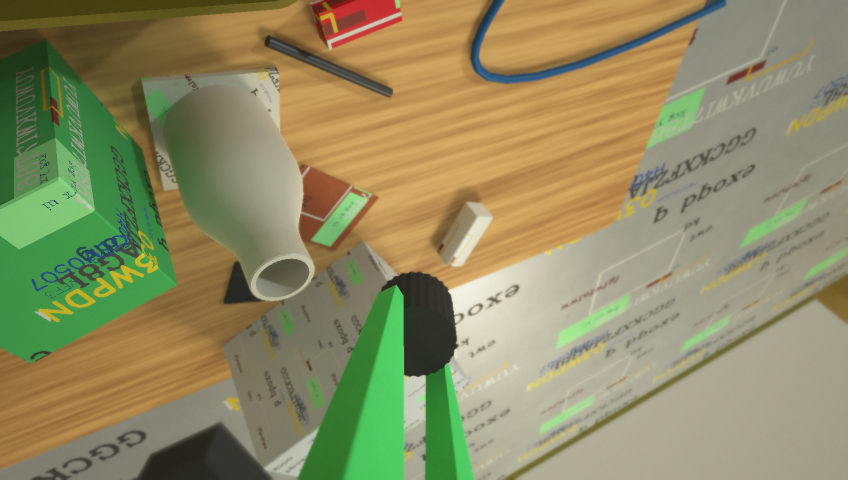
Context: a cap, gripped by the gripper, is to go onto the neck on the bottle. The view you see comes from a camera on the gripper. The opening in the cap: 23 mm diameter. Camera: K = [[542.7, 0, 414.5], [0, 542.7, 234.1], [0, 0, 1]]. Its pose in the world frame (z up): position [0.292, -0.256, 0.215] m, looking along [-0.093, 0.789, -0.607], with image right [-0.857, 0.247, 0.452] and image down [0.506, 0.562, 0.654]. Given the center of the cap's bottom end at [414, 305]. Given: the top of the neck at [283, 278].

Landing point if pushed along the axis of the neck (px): [389, 263]

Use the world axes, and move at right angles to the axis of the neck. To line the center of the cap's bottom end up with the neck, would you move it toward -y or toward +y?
-y
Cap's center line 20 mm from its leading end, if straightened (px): [442, 349]
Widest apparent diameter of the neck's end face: 65 px
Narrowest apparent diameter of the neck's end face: 41 px
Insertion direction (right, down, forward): [-0.45, -0.65, 0.61]

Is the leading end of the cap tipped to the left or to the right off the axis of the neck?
Right

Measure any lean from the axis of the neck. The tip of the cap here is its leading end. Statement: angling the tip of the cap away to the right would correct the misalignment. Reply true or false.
false

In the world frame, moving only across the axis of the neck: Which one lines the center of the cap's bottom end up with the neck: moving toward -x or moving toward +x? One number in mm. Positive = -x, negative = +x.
-33.5

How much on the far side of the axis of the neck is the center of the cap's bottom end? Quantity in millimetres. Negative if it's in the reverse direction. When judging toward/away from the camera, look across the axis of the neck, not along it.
20.5

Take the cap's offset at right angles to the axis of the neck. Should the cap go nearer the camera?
Yes
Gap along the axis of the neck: 21.2 mm

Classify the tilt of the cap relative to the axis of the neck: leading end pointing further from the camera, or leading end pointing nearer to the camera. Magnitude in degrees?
Further, 29.3 degrees

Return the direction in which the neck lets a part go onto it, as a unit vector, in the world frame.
[0.00, 0.00, -1.00]

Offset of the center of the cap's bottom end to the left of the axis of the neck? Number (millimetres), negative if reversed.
-35.2

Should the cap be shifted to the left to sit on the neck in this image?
Yes

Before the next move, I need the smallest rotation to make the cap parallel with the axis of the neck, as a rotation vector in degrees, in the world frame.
[-30, -18, 0]

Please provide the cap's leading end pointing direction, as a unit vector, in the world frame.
[-0.29, 0.49, -0.82]
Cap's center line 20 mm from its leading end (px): [414, 338]
